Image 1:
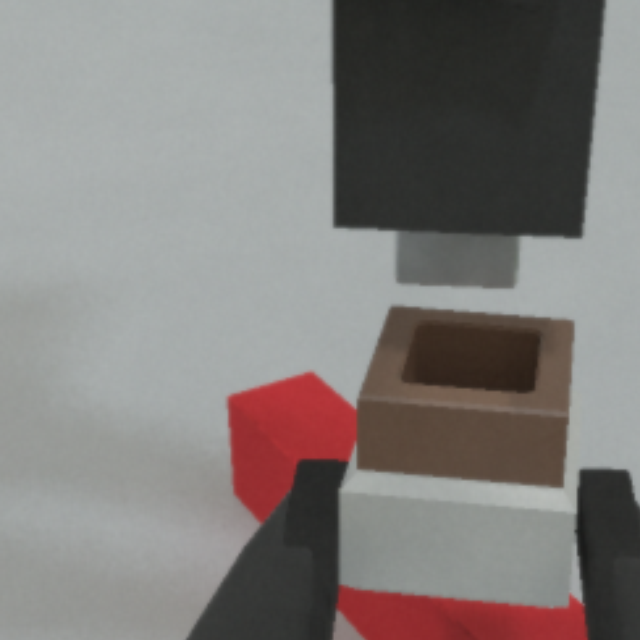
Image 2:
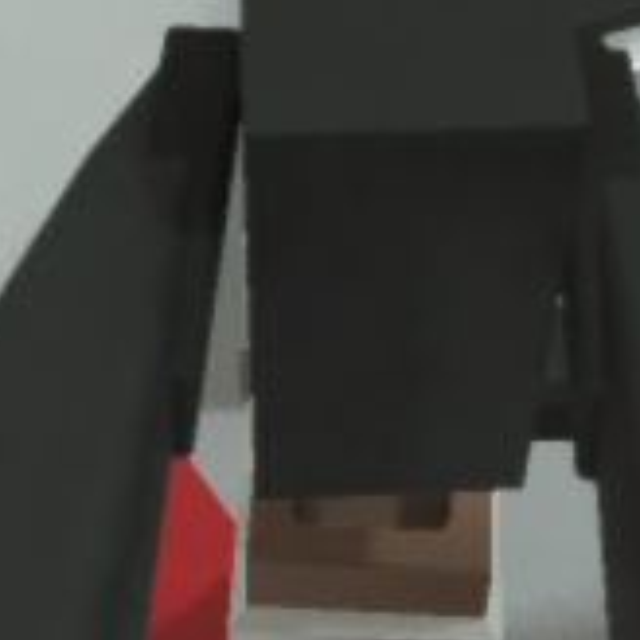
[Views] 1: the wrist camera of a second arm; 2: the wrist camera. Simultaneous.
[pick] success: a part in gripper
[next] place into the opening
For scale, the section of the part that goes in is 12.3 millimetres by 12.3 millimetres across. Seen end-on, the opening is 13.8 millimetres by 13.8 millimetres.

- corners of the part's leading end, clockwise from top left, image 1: (402,237), (511,242), (514,289), (396,284)
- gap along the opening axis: 10.6 mm
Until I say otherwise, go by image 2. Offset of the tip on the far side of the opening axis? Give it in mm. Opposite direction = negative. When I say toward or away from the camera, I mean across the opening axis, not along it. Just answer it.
-2.1
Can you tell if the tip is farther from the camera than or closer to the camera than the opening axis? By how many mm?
2.1 mm closer
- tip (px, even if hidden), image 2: (377,410)
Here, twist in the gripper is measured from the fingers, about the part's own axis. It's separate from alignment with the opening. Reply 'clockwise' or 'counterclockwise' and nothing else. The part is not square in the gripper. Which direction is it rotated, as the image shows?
counterclockwise
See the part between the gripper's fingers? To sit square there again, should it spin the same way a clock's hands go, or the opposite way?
It should spin the same way as a clock's hands, by 6°.
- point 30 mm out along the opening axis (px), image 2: (385,257)
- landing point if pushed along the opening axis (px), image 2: (373,472)
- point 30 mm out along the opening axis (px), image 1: (485,82)
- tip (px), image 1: (456,262)
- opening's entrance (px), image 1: (472,354)
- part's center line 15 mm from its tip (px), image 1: (462,123)
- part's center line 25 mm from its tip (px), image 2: (387,238)
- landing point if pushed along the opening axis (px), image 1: (452,353)
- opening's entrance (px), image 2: (373,450)
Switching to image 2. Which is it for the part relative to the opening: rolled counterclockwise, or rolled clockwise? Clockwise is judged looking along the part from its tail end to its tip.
counterclockwise
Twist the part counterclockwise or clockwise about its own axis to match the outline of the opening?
clockwise
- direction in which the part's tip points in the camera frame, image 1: [-0.04, 0.91, 0.41]
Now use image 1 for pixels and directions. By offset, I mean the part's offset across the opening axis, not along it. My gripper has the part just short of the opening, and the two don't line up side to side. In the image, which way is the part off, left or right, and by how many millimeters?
Left, 2.1 mm
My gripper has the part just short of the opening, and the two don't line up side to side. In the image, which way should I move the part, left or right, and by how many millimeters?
Right, 2.1 mm
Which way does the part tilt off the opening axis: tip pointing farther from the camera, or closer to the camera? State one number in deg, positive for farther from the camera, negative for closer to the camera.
0
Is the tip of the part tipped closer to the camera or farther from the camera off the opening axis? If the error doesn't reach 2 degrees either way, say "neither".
neither
